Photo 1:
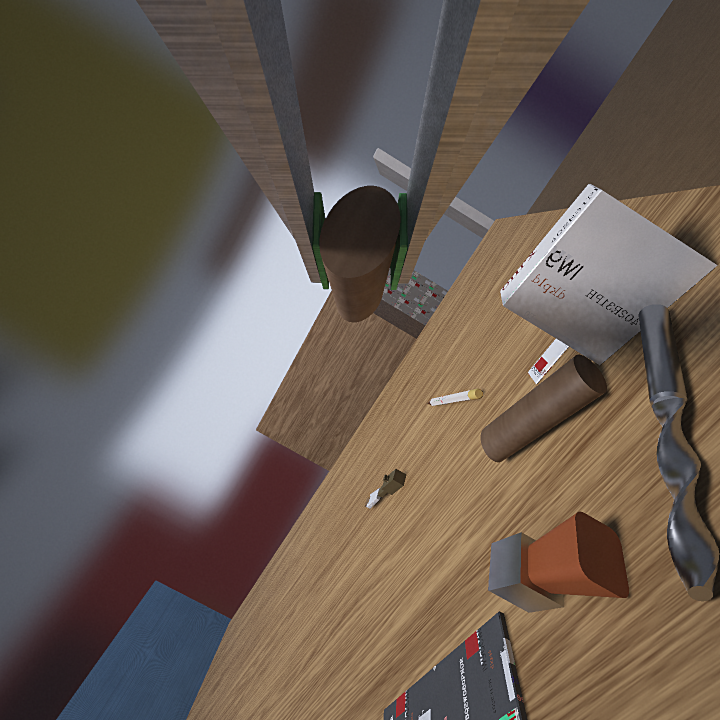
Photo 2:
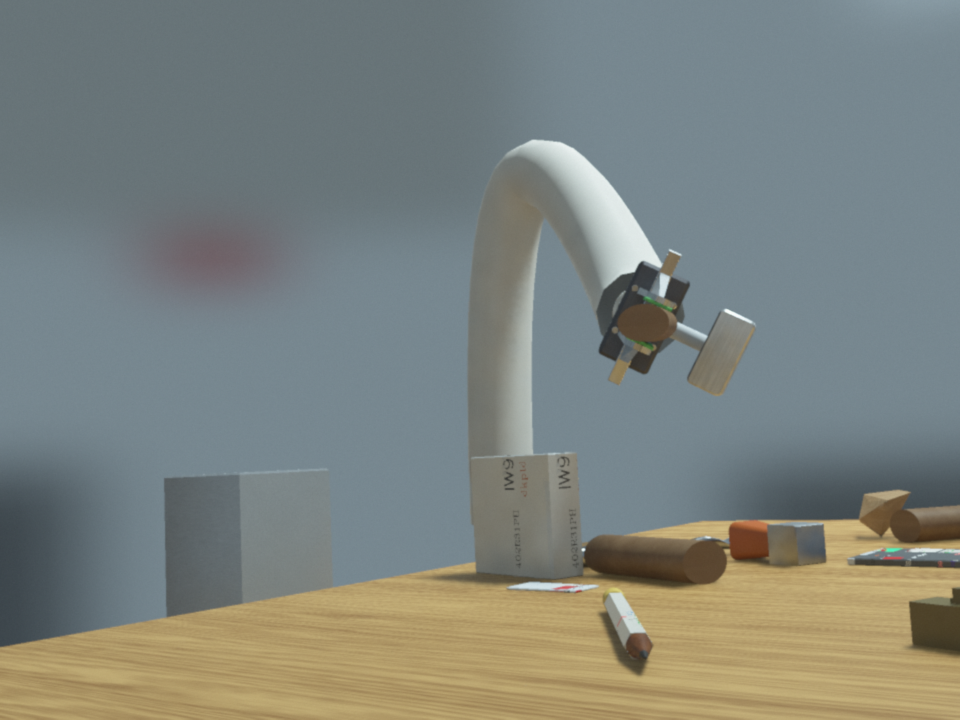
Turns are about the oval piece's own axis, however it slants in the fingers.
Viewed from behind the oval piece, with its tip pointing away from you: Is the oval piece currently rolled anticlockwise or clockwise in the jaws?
Clockwise

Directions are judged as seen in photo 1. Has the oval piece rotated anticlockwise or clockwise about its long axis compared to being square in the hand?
Clockwise

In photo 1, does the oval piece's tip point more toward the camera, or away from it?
Away

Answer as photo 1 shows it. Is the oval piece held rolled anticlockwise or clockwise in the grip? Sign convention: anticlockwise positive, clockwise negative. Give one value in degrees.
-30

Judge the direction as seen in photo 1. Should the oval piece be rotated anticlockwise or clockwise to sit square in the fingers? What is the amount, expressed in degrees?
30 degrees anticlockwise
